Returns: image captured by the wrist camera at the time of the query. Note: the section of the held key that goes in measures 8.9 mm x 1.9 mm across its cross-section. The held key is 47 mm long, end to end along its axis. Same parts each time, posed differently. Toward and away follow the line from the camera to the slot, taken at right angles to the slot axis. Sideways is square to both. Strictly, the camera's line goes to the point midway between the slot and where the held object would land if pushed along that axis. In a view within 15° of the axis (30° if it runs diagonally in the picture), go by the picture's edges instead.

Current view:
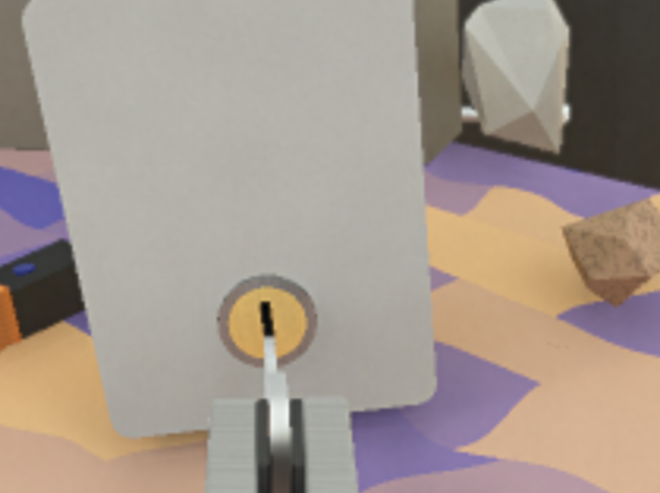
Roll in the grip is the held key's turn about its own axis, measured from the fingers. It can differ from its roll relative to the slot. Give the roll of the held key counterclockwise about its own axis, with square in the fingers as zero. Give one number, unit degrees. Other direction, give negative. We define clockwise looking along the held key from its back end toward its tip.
0
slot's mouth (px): [267, 323]
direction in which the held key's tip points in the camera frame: [-0.05, -0.49, 0.87]

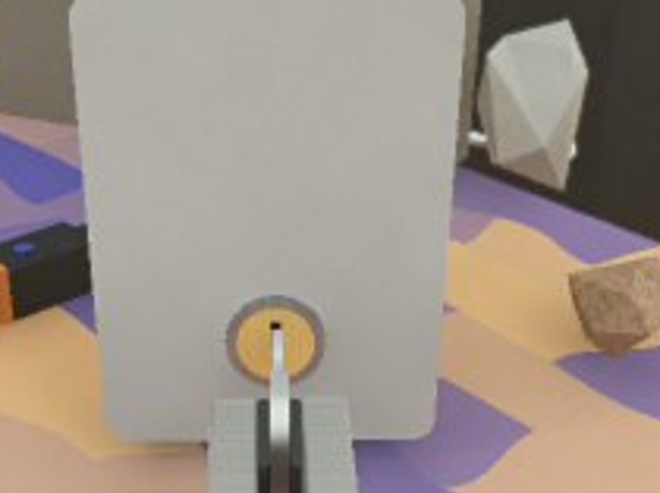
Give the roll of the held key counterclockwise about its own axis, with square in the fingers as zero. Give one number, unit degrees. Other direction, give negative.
0
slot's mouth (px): [275, 344]
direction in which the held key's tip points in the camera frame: [-0.01, -0.53, 0.85]

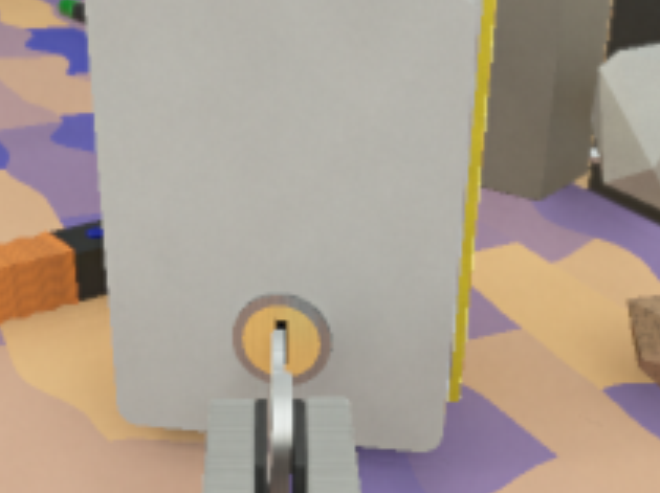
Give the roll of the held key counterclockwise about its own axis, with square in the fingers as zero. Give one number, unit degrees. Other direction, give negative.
-3
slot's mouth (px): [281, 341]
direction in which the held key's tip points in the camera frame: [-0.01, -0.53, 0.85]

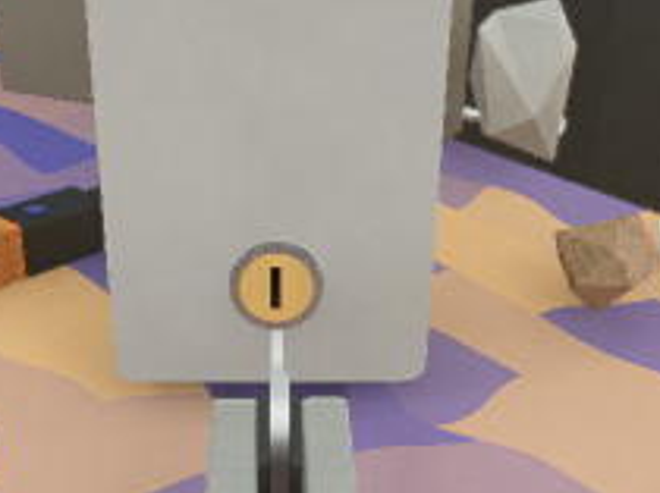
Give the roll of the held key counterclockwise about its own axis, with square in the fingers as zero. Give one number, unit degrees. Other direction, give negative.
0
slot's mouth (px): [276, 287]
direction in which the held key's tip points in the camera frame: [-0.01, -0.53, 0.85]

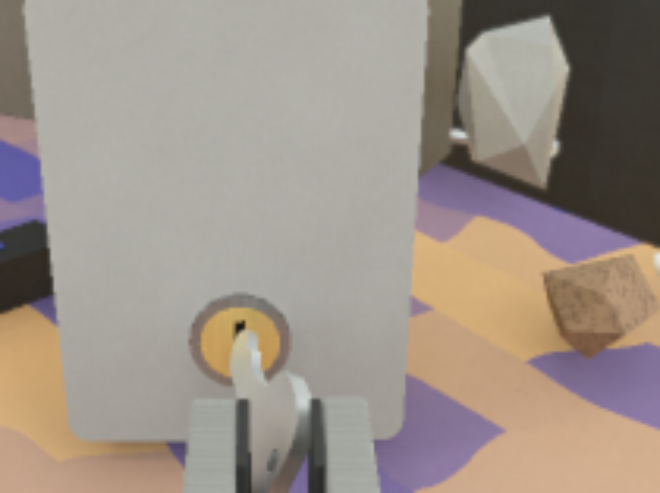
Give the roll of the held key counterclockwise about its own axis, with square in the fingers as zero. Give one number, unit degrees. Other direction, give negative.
-24
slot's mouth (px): [240, 343]
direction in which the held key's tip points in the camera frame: [-0.18, -0.52, 0.83]

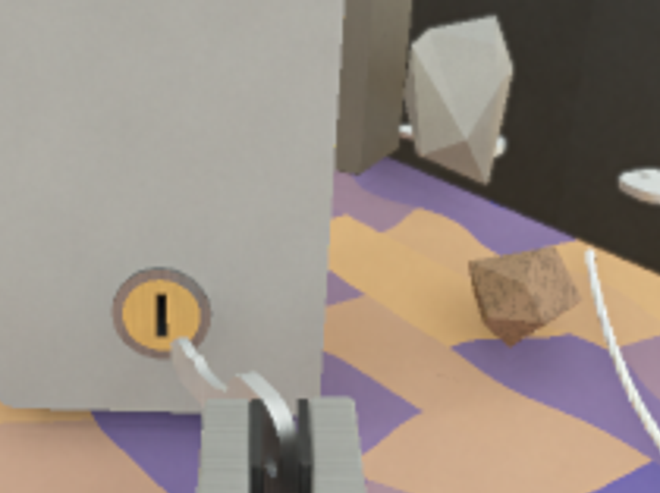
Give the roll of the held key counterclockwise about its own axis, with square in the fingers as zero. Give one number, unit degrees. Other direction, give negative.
0
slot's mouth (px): [161, 315]
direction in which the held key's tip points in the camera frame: [-0.44, -0.48, 0.76]

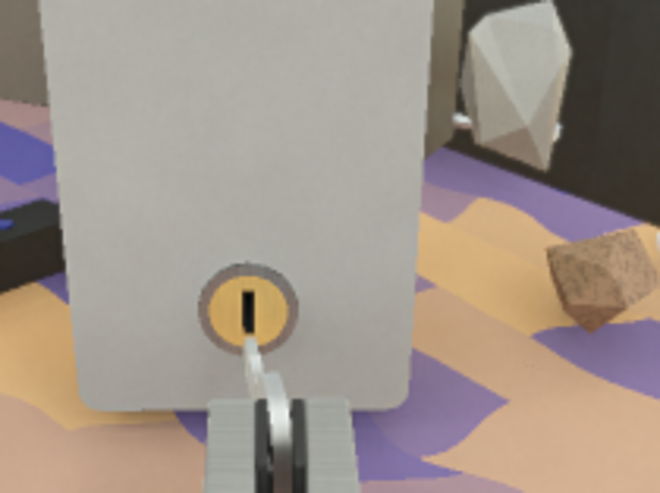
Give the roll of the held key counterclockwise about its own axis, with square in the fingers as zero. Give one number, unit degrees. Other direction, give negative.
0
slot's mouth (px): [248, 312]
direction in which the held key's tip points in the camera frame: [-0.13, -0.49, 0.86]

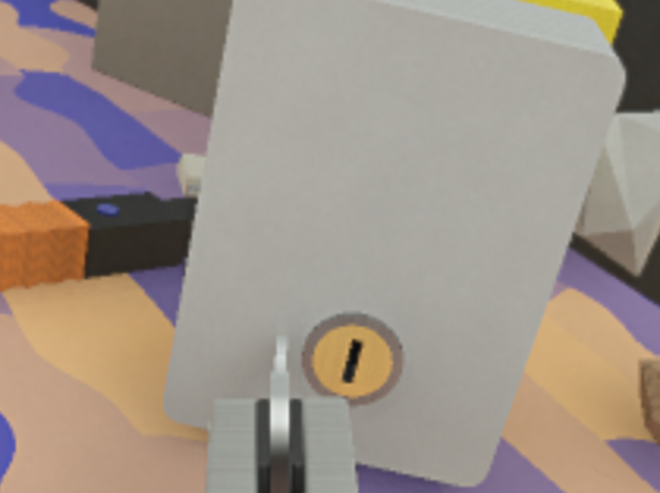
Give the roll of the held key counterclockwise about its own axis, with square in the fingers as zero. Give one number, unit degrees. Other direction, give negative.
0
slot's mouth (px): [352, 361]
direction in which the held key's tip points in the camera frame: [0.01, -0.50, 0.87]
